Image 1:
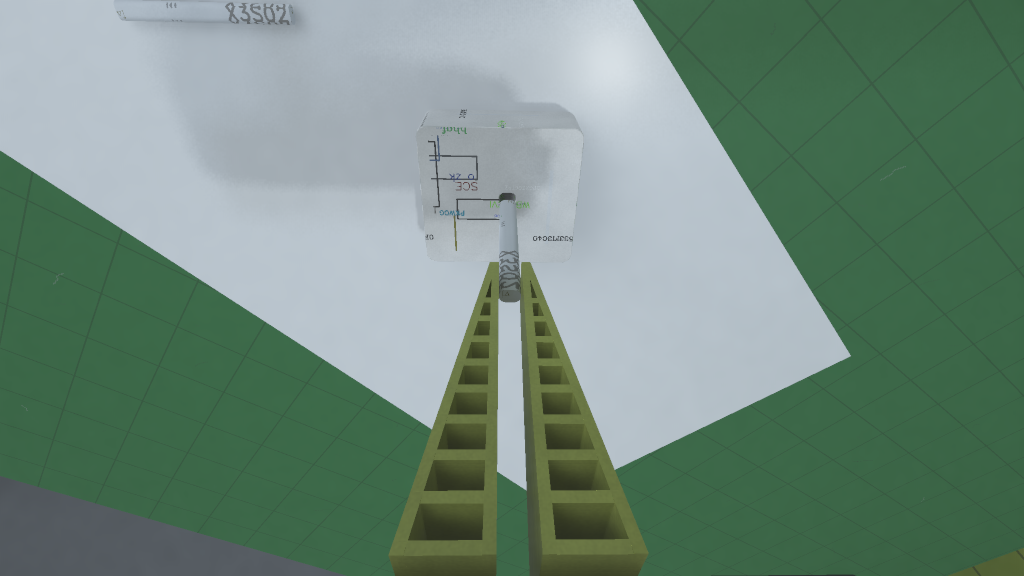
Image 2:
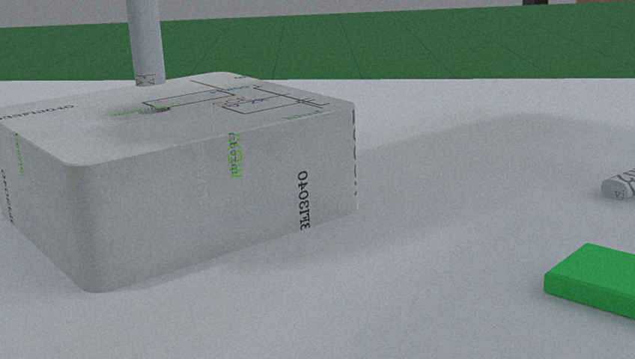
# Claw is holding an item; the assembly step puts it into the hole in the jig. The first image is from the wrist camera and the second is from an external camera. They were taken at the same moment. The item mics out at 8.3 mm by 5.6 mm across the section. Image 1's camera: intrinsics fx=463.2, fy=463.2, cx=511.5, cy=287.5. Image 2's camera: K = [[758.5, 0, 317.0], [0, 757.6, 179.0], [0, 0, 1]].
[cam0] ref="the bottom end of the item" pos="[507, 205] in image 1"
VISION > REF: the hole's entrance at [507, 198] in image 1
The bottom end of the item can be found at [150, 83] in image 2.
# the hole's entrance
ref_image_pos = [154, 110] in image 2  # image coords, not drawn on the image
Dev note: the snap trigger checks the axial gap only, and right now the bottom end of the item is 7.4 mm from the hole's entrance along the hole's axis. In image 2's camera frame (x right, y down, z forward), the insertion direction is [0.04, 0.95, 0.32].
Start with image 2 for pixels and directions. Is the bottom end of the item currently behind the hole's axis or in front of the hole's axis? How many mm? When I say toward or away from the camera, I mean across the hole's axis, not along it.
0 mm
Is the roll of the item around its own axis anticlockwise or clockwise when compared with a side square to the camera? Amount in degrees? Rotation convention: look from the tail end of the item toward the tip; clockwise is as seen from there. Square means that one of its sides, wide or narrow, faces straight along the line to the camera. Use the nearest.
anticlockwise, 24 deg
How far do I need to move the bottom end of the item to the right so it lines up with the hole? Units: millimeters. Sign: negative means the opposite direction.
0
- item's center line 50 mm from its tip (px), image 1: [509, 256]
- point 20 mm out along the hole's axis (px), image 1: [507, 216]
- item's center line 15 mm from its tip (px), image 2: [144, 27]
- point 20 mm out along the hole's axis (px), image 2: [146, 37]
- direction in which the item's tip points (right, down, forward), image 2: [0.04, 0.95, 0.32]
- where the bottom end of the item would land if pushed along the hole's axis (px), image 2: [153, 110]
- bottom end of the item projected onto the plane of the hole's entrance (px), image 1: [507, 199]
